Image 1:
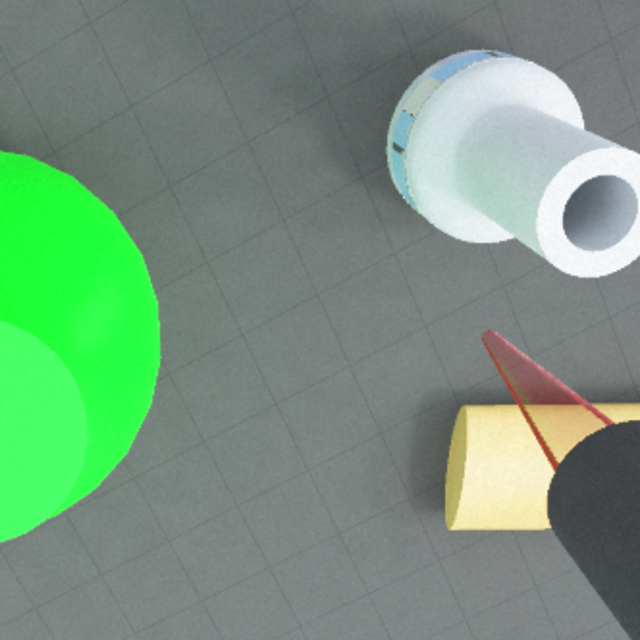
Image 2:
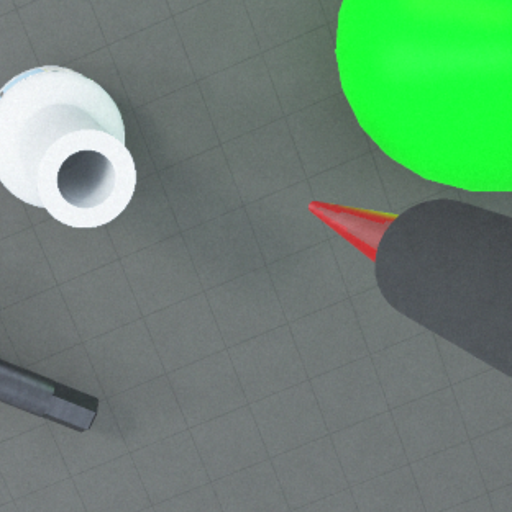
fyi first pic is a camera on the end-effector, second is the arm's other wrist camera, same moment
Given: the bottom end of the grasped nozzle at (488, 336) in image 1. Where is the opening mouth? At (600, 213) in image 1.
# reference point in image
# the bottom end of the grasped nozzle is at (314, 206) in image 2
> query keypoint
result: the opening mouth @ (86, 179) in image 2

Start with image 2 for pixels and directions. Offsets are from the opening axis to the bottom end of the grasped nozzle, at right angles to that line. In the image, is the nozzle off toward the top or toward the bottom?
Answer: Top
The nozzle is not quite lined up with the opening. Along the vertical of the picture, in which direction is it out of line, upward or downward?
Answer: Upward
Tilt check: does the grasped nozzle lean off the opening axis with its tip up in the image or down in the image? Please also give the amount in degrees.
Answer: down, 3°
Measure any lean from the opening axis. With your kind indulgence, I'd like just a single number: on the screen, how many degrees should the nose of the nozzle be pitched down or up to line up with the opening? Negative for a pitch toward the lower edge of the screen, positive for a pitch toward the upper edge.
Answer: +3°
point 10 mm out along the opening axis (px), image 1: (629, 230)
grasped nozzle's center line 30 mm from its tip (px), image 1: (585, 448)
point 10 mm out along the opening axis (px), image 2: (94, 190)
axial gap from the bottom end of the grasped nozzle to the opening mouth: 38.2 mm
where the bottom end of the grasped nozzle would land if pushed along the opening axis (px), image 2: (241, 162)
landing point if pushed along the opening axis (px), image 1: (402, 253)
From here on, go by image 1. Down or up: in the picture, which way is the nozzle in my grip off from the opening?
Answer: down
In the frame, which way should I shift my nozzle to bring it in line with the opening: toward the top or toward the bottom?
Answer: top
